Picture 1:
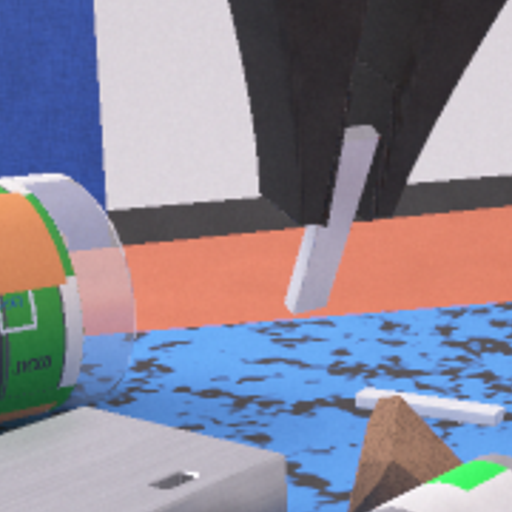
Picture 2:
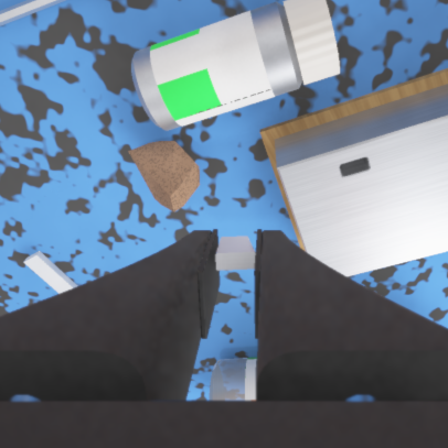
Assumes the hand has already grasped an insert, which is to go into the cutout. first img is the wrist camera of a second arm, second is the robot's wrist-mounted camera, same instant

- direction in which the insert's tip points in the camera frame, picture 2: [-0.08, -0.12, 0.99]

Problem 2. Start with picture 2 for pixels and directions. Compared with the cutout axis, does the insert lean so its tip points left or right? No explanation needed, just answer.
left
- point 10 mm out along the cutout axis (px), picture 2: (360, 180)
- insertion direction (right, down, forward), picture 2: [-0.02, -0.60, 0.80]
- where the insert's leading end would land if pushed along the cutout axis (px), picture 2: (237, 200)
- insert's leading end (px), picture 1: (305, 304)
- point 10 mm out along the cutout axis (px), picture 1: (171, 431)
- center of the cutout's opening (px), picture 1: (173, 480)
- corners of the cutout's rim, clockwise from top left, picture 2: (339, 165), (367, 156), (370, 169), (342, 177)
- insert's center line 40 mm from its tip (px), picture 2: (235, 259)
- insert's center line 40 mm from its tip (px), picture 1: (353, 145)
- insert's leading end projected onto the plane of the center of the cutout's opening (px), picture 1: (306, 426)
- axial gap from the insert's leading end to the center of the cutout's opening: 26.6 mm

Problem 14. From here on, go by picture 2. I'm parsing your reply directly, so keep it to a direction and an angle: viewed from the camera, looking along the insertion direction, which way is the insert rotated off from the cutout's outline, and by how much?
clockwise 18°

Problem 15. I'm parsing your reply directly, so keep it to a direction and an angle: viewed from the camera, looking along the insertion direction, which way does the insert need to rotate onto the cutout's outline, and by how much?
counterclockwise 18°

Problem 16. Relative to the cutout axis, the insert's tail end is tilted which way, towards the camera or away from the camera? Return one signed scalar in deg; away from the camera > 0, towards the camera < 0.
-29

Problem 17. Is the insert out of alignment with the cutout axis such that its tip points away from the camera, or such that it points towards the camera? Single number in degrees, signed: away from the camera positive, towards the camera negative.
29
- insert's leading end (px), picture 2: (234, 242)
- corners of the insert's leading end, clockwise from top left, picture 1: (283, 302), (317, 294), (326, 306), (293, 314)
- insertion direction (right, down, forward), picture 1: [-0.03, 0.90, 0.43]
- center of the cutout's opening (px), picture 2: (354, 167)

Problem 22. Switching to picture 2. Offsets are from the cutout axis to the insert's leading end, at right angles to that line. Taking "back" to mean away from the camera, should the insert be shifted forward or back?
forward

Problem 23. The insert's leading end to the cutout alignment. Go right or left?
right

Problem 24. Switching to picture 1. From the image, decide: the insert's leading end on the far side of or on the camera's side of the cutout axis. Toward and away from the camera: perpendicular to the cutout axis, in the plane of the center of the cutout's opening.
far side
